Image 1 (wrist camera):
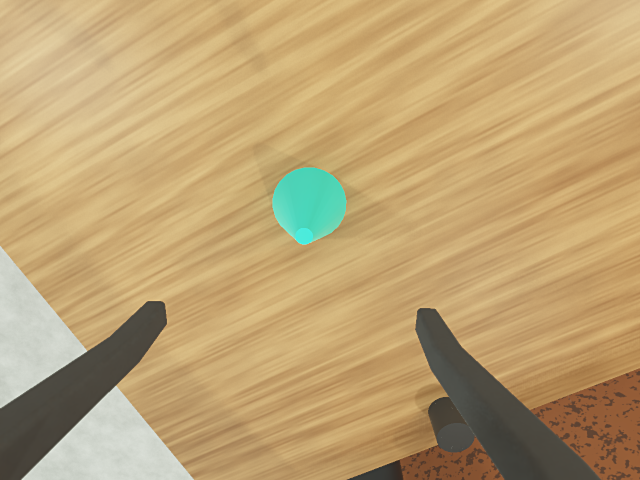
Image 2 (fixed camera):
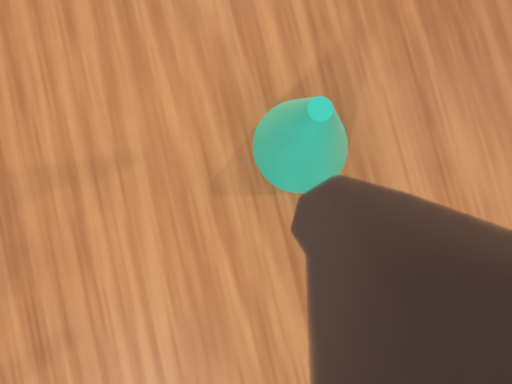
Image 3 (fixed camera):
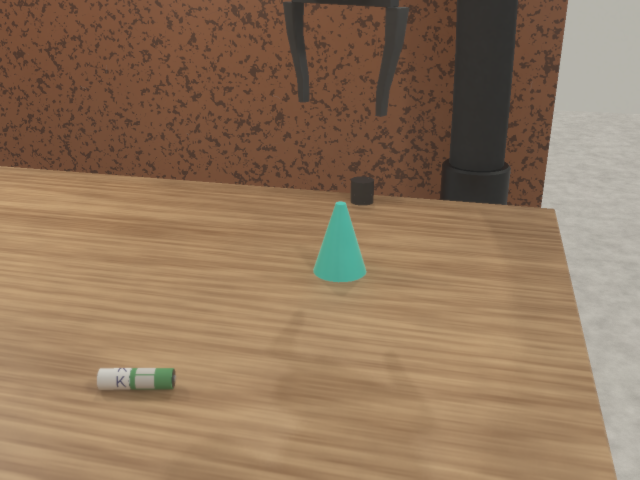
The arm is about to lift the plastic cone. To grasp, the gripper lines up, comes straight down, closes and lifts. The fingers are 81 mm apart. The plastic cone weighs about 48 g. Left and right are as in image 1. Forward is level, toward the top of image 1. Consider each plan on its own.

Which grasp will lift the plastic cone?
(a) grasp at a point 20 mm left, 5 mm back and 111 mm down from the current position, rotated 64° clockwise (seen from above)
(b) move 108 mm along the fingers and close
(b)

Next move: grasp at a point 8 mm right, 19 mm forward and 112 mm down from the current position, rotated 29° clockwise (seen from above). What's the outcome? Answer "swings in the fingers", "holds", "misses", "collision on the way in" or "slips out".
misses

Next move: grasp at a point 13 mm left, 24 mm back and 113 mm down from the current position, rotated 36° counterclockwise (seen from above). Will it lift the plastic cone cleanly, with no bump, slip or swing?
No

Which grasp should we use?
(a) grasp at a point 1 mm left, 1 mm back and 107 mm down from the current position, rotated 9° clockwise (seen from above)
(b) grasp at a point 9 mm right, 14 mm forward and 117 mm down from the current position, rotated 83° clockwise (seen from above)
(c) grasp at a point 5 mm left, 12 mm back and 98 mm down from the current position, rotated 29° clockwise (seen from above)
(a)
